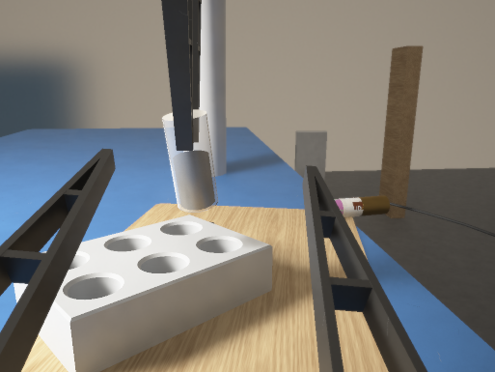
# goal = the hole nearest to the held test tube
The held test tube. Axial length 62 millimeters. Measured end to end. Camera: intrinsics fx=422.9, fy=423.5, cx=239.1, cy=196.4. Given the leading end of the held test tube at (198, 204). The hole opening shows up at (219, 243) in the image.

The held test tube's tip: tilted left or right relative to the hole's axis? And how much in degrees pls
6° right
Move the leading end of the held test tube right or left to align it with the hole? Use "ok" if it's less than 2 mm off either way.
Right
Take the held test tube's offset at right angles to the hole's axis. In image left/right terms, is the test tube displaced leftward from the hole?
Yes
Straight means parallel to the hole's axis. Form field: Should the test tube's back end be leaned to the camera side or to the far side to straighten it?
The back end should be leaned 8° to the far side.
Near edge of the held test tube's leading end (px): (198, 212)
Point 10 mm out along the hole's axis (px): (219, 230)
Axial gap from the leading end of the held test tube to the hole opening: 29.0 mm
